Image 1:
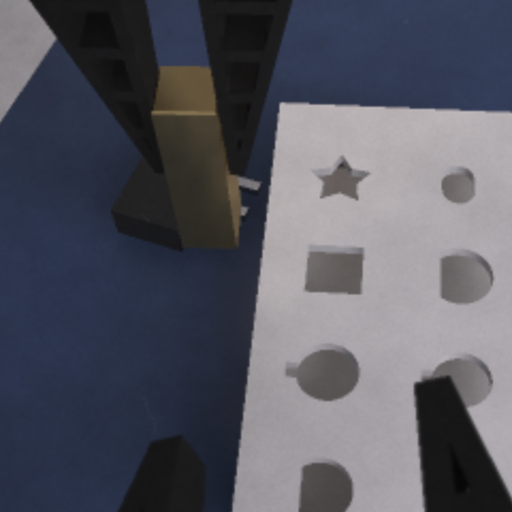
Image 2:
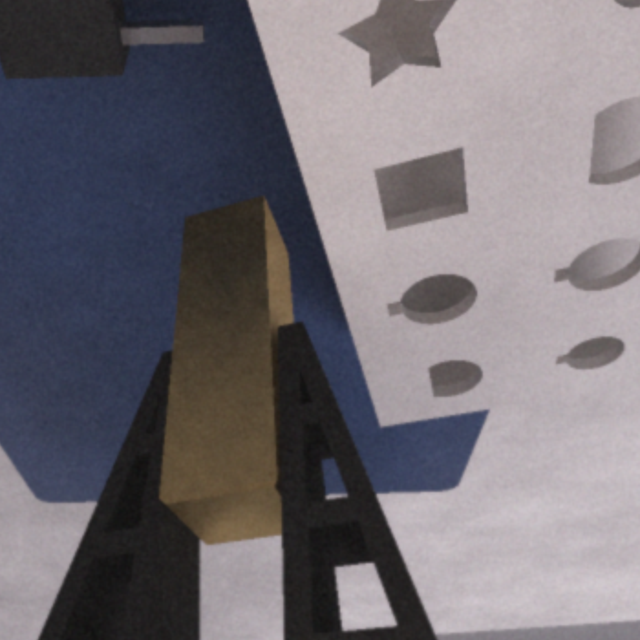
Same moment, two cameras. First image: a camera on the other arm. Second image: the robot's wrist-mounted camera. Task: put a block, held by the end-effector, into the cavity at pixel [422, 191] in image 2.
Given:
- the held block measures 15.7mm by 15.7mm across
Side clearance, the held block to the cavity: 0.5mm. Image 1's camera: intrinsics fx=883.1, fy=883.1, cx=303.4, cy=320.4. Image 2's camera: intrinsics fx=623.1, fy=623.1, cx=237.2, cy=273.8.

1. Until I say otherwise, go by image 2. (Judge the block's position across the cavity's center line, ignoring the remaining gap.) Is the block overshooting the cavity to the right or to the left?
left
